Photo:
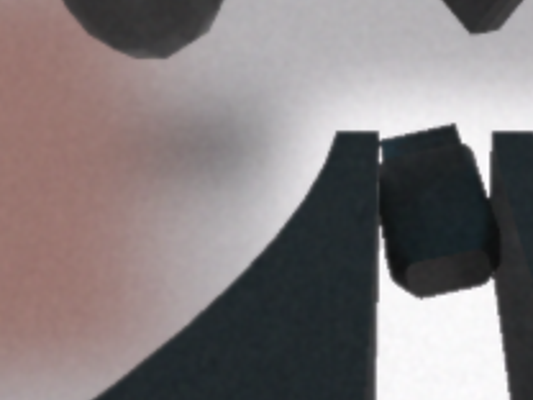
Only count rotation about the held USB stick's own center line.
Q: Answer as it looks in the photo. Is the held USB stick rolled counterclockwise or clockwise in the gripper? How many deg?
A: Counterclockwise, 12°
